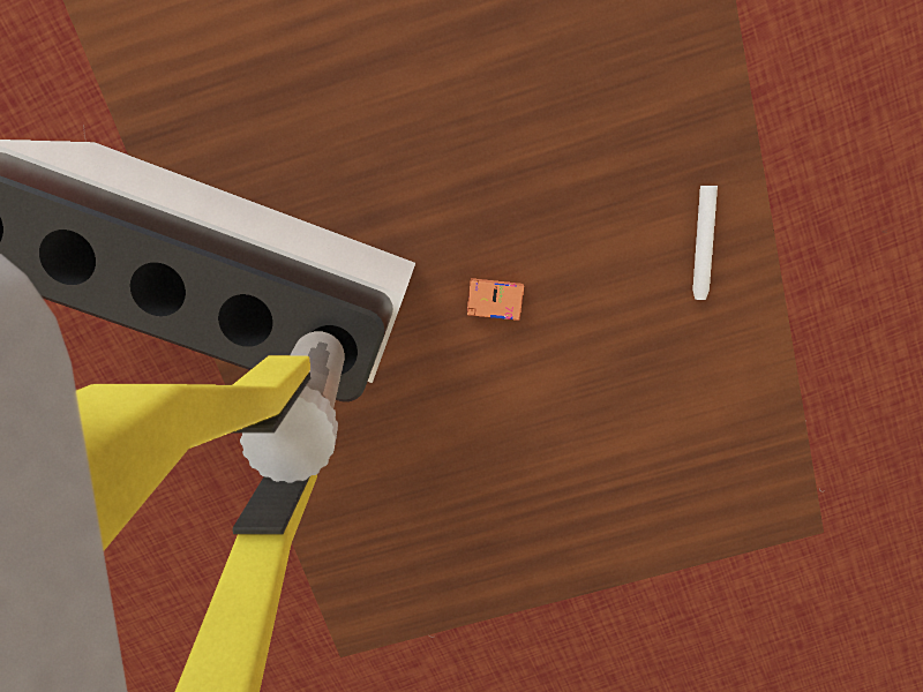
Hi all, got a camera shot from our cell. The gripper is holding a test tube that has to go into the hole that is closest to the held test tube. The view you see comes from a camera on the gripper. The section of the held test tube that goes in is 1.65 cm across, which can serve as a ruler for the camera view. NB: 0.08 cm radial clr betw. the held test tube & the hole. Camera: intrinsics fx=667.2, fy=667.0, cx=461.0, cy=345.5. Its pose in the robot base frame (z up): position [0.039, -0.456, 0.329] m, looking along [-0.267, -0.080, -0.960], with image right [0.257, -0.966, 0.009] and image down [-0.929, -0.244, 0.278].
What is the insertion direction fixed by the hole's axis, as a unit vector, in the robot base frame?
[0.00, 0.00, -1.00]
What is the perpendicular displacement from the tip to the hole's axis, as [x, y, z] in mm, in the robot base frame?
[-0.2, -2.5, 0.0]
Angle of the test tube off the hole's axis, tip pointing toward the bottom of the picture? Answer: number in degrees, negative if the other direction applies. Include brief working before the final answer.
Tip at (319, 355)
50 mm back along its center line: (300, 405)
If it were straight, that would be at (281, 412)
The difference has a component of 6.7 px toward the top of the picture
At about 3.66 px/mm, that's 6.7 / 3.66 = 1.8 mm
Its back end leans asin(1.8 / 50) = 2° that way, so its tip points toward the bottom of the picture
=> 2
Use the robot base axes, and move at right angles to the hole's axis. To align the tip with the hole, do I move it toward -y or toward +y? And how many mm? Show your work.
Move to the right ≈ 2.4 mm, along [0.26, -0.97, 0.00]
Move toward the bottom of the picture ≈ 0.8 mm, along [-0.97, -0.26, 0.00]
y: 2.4 × -0.97 + 0.8 × -0.26 = -2.5 mm
=> -y, 2.5 mm
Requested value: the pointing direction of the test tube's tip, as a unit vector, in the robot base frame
[-0.06, 0.09, -0.99]
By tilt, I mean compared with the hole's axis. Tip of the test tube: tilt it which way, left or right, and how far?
6° to the right
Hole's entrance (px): (330, 351)
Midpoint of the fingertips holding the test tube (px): (292, 418)
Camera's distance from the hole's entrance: 23.1 cm
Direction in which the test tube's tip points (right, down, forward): [-0.11, -0.24, 0.96]
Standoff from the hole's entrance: 7.7 mm
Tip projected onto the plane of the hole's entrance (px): (323, 348)
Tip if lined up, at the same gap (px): (326, 357)
